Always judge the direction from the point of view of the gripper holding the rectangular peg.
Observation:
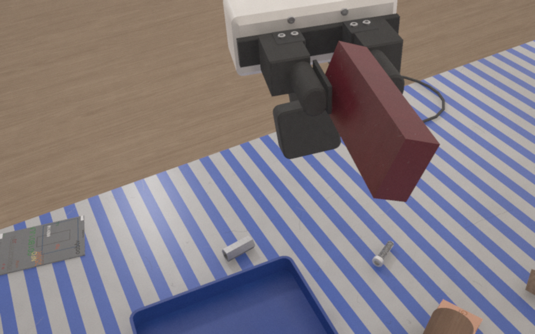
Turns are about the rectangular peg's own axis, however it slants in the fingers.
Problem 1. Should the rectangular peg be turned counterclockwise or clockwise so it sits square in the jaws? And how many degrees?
Clockwise, 22°

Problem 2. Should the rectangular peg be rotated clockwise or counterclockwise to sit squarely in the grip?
Clockwise

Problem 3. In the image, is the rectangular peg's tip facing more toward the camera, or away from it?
Toward
